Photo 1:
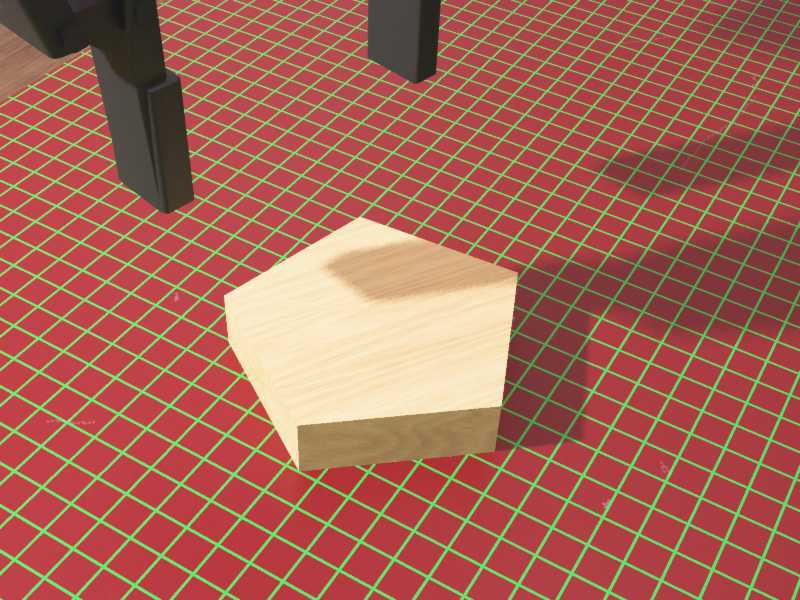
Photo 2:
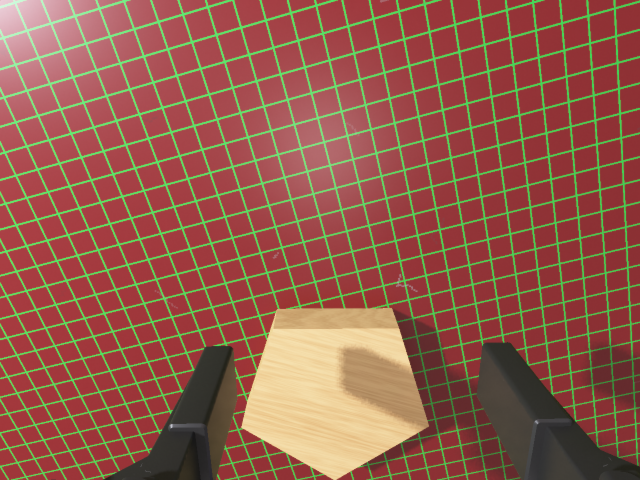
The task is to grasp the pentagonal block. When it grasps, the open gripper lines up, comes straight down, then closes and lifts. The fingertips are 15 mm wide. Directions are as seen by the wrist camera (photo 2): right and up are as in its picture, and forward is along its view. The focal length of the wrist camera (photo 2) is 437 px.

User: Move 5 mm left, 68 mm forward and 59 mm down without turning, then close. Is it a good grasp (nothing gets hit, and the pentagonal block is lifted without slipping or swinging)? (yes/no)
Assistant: no
